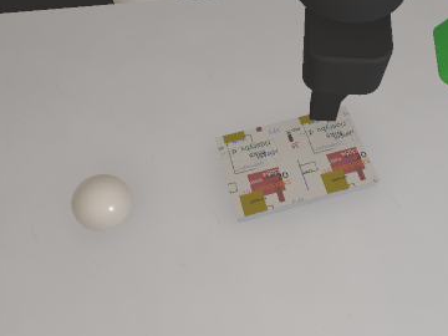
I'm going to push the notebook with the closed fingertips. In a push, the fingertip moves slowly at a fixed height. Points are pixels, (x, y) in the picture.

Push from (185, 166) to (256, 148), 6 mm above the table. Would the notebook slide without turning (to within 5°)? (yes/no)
no
